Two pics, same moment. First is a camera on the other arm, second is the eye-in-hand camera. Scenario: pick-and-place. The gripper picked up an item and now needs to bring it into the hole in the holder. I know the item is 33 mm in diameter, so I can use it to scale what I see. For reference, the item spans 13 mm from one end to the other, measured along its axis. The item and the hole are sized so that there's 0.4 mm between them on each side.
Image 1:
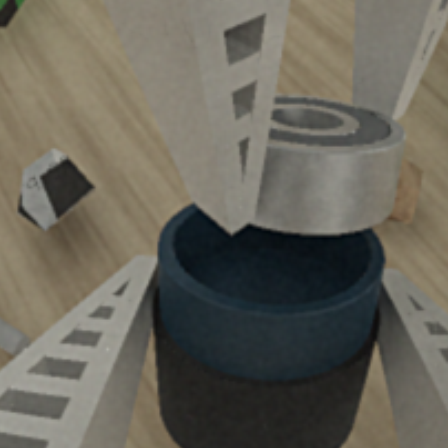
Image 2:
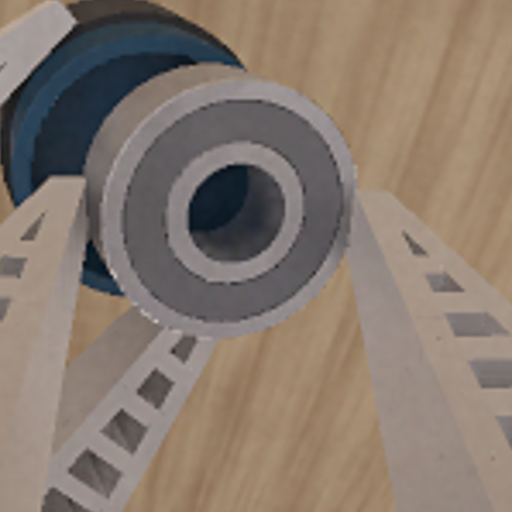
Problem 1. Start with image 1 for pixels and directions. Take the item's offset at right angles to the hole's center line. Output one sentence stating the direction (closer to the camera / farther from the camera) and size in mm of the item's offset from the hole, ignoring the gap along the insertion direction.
The item is 4 mm farther from the camera.
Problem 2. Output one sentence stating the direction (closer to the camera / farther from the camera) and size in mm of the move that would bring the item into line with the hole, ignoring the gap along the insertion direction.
Move it 4 mm closer to the camera.
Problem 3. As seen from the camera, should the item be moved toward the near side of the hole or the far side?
near
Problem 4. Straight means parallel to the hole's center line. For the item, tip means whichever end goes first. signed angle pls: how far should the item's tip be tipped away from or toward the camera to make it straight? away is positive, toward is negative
+4.6°
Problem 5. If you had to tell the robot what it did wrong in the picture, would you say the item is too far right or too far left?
I'd say it's too far right.
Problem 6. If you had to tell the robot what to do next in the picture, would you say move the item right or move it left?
I'd say move it left.
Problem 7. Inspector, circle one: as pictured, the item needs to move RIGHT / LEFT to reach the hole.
Left
